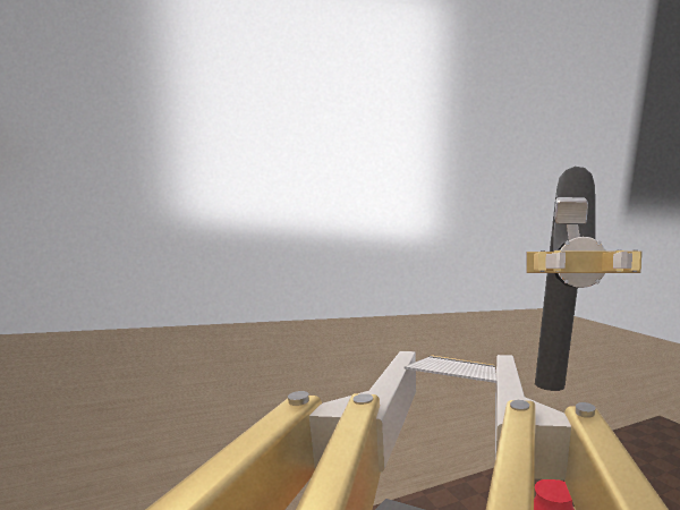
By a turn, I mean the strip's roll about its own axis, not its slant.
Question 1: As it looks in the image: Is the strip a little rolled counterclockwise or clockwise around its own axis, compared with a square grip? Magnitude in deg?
6° clockwise
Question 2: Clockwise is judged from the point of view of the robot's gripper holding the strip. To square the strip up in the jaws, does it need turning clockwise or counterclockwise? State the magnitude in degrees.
6° counterclockwise
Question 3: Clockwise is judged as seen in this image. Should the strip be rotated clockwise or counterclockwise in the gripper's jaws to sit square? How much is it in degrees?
6° counterclockwise
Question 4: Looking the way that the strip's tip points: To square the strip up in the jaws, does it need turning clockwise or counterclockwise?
counterclockwise
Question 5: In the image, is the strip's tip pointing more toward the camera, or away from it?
away
